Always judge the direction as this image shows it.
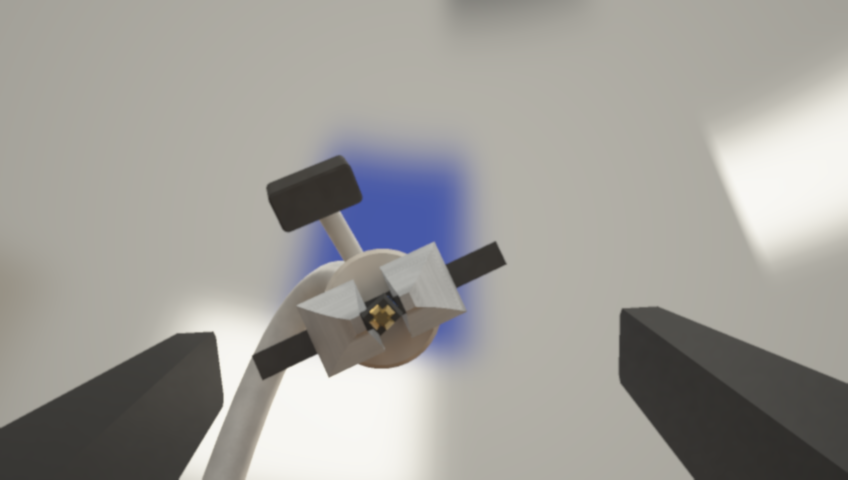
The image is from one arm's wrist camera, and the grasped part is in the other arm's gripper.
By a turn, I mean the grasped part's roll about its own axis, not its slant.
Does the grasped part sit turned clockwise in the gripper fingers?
no

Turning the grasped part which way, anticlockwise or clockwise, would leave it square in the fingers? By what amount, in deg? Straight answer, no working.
clockwise, 19°

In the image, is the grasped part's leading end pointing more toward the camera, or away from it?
toward
